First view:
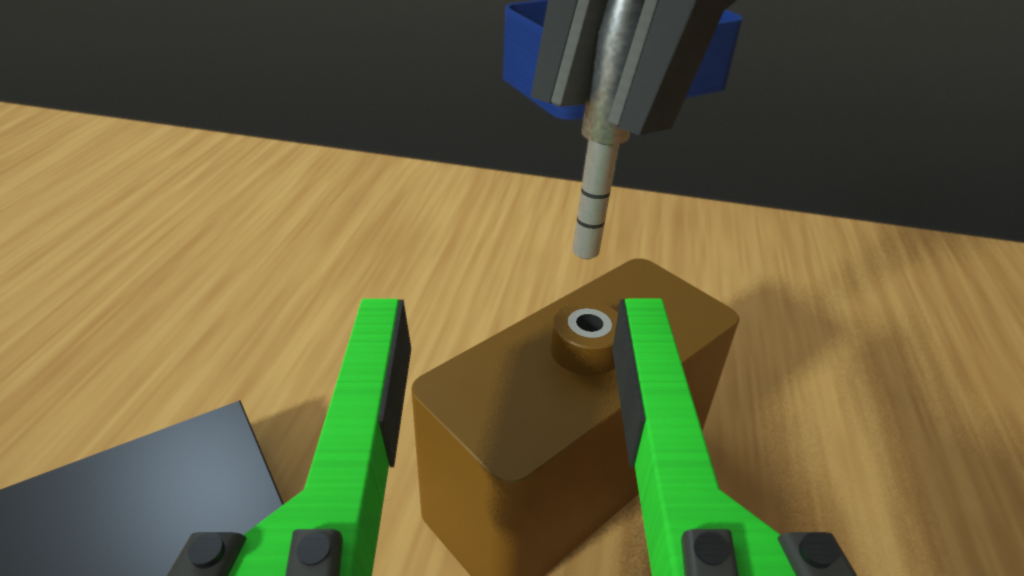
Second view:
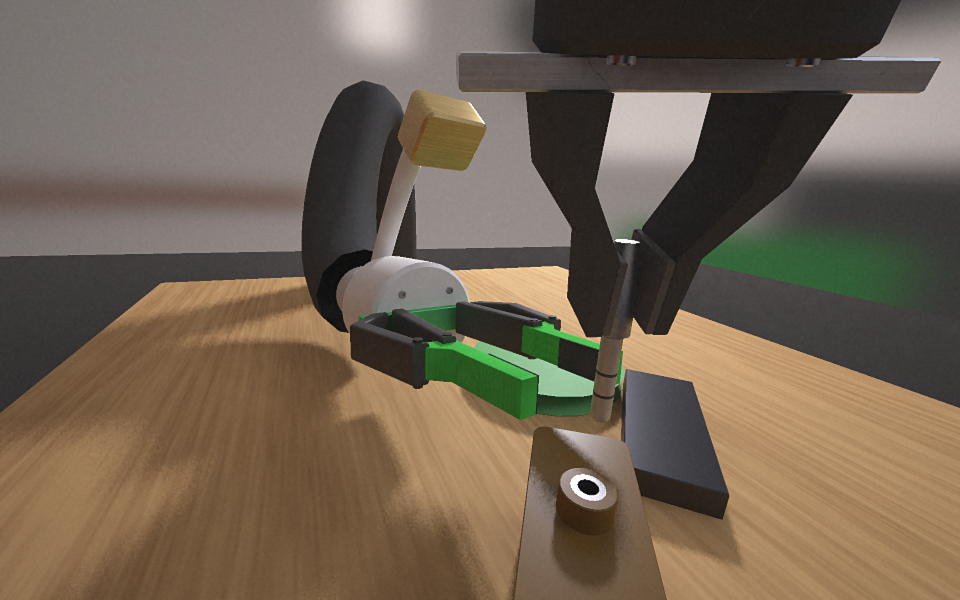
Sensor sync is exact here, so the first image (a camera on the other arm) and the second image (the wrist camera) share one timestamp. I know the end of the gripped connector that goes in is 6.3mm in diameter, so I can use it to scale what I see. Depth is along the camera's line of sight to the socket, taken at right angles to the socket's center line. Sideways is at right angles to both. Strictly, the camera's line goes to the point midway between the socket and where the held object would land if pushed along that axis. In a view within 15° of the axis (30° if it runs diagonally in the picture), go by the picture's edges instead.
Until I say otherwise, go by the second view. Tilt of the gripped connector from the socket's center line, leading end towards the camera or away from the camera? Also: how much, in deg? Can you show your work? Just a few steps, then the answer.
If it were straight, the gripped connector would be seen about 59° from end-on
It's seen about 57° from end-on
Its upper end leans 59 - 57 = 2° towards the camera, so its leading end points away from the camera
=> Away, 2 deg
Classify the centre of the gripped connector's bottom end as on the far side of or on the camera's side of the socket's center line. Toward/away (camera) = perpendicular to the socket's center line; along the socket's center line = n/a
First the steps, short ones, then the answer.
The second view: leading end at [599, 418], socket at [588, 487]
The first view: leading end at [585, 254], socket at [589, 322]
Let g be the gap along the axis, d the offset away from the second view's camera, and s the offset to the right in the second view
s ≈ -0.1 mm
In the second view it looks 20.9 mm out along the axis: 0.77 g + 0.64 d = 20.9
In the first view it looks 15.7 mm out along the axis: 0.76 g - 0.44 d + 0.48 s = 15.7
Solving: g = 23.4 mm, d = 4.6 mm
=> Far side
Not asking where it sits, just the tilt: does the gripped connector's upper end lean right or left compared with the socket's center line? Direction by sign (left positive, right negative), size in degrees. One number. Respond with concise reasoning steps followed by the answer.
Leading end at [599, 418]
50 mm back along its center line: [623, 267]
If it were straight, that would be at [624, 266]
The difference has a component of 1.6 px left
At about 3.75 px/mm, that's 1.6 / 3.75 = 0.4 mm
Its upper end leans asin(0.4 / 50) = 0° that way
=> 0
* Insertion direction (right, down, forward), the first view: [-0.04, 0.79, 0.61]
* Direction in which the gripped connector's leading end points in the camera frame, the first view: [-0.07, 0.79, 0.61]
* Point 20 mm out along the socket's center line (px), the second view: [596, 435]
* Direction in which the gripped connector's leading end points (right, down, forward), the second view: [-0.03, 0.95, 0.31]
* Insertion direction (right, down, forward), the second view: [-0.05, 0.96, 0.29]
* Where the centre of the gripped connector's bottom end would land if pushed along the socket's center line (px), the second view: [589, 477]
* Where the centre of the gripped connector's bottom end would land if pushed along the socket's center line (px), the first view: [575, 328]
